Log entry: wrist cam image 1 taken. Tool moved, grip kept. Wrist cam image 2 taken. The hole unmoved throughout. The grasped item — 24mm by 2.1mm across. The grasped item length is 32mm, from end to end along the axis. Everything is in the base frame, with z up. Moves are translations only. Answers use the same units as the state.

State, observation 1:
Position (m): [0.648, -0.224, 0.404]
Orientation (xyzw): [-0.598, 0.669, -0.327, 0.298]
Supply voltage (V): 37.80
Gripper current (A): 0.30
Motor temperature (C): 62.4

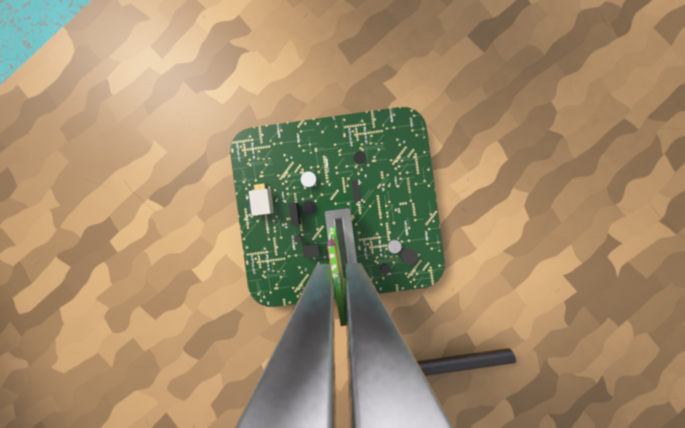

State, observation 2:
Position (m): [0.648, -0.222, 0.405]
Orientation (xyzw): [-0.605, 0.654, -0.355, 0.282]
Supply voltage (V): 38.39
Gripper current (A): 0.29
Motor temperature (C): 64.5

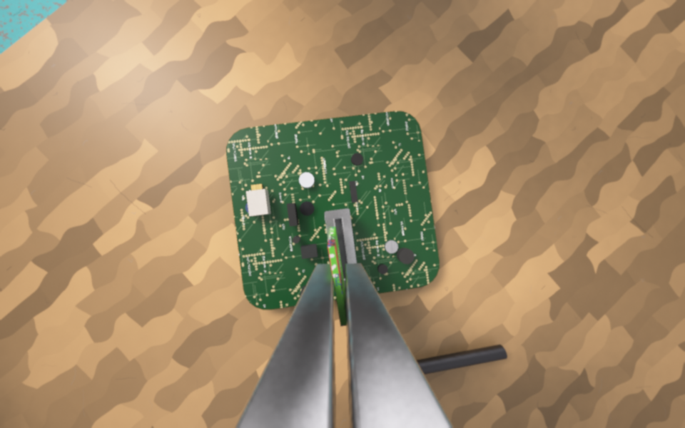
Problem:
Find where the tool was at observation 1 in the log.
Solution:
[0.648, -0.224, 0.404]
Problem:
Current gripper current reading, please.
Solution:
0.29 A
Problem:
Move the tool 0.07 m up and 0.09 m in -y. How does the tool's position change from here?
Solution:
[0.000, -0.090, 0.070]
